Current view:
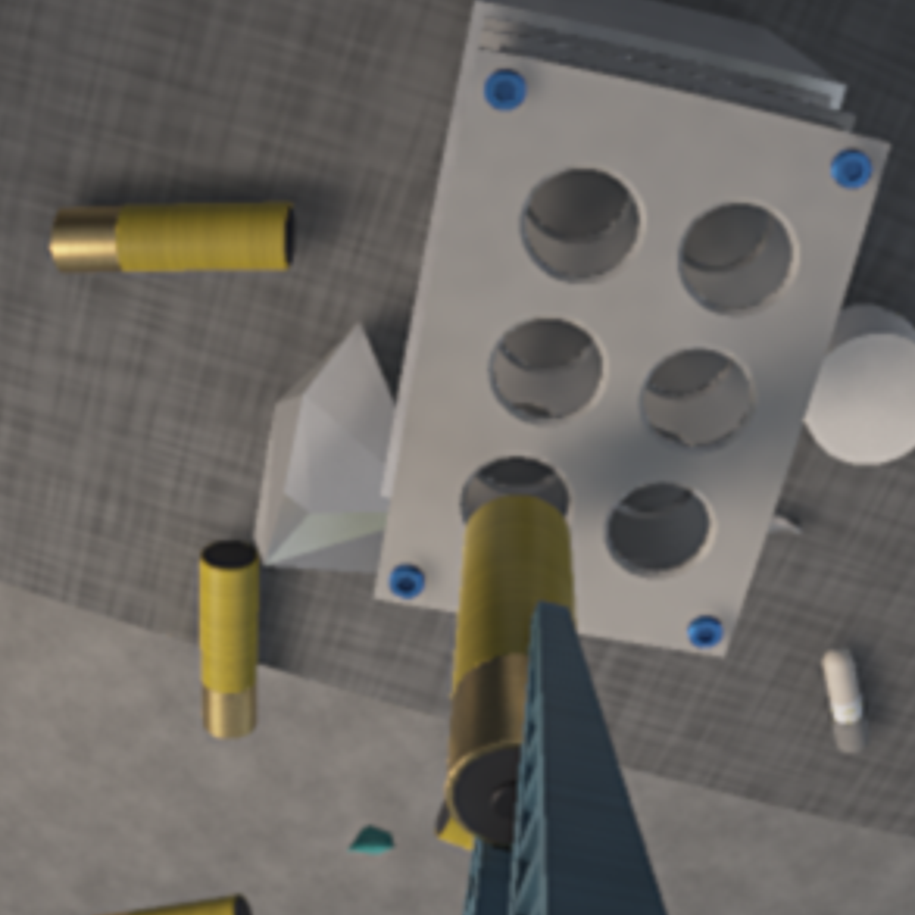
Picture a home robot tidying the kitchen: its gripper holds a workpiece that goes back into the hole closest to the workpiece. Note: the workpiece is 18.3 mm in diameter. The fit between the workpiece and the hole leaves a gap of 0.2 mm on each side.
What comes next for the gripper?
It's lined up and straight, so guide it straight in.
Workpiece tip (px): (517, 540)
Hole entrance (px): (517, 505)
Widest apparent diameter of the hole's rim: 105 px
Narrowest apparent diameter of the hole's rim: 91 px
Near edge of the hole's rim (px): (517, 458)
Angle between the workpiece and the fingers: 0°
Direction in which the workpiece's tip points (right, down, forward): [-0.03, -0.47, 0.88]
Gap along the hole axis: 13 mm
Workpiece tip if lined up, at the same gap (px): (517, 541)
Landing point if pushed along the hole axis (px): (517, 504)
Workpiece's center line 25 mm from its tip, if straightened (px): (517, 623)
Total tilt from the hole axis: 0°
